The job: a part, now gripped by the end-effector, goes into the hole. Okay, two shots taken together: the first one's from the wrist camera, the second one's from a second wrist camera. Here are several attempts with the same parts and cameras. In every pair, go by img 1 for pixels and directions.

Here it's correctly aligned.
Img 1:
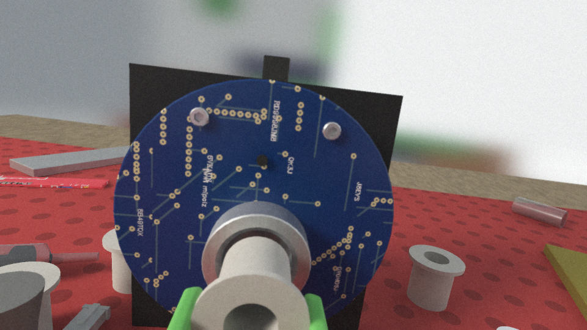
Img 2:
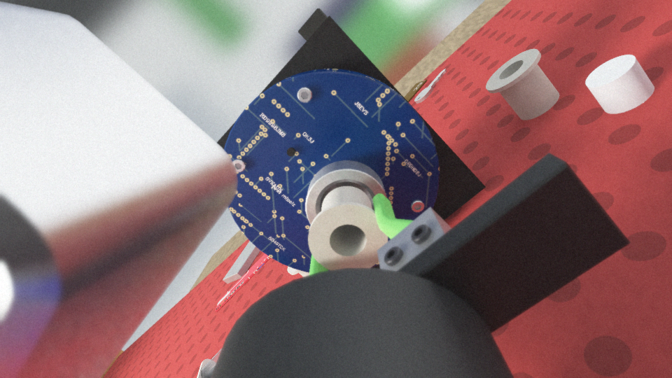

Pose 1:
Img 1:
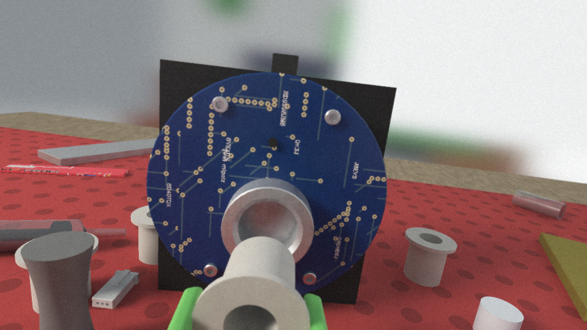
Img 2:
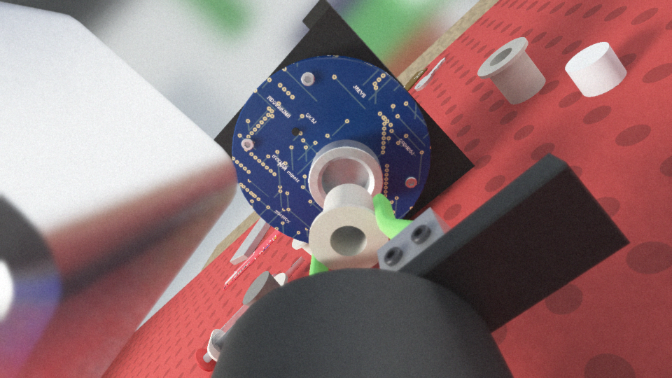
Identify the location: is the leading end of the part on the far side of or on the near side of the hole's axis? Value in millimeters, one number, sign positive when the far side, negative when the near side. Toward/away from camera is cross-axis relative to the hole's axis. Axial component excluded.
+2.5

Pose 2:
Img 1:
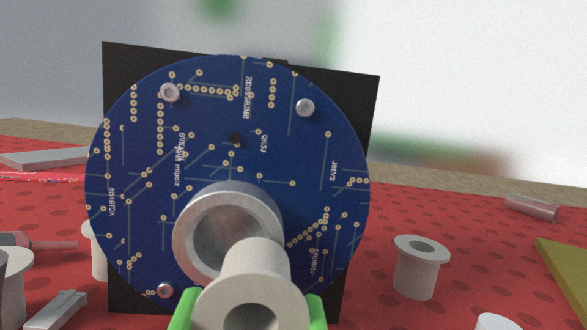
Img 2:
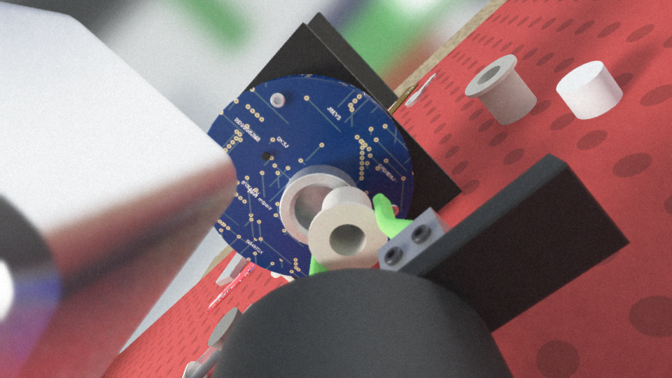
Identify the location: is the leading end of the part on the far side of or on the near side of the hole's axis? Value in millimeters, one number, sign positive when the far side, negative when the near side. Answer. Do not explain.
+5.5
